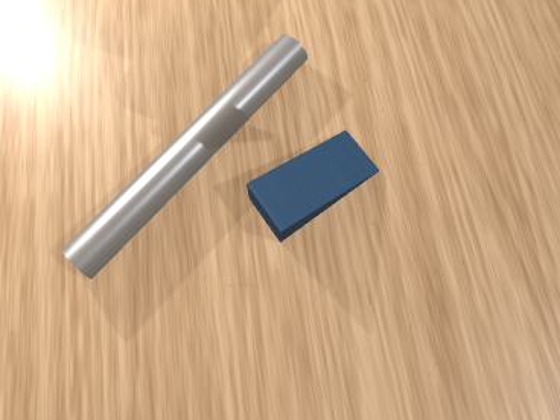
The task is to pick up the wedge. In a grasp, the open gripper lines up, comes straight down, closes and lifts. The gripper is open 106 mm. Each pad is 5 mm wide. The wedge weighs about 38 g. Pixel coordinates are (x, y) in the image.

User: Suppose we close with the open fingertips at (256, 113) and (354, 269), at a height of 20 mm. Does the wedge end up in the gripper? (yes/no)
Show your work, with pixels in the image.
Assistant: Way in: clear.
The fingers overlap it by 3 mm from their tips.
Width at the pads: 32 mm
Once gripped, the pads press on it about 5° from head-on.
Weight: about 38 g
Center of mass: (301, 189), 1 mm horizontally from the middle of where it's gripped
The pads can hold that.
Answer: yes
